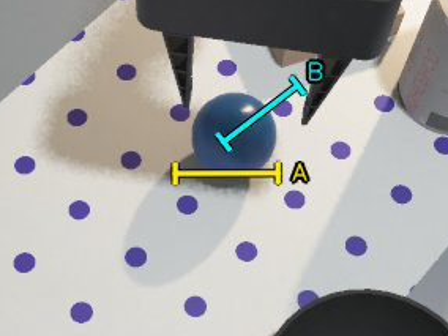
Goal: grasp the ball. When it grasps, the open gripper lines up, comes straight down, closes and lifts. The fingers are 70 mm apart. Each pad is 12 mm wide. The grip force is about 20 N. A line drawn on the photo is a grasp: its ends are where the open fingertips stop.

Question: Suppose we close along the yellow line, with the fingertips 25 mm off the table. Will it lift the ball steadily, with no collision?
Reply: No
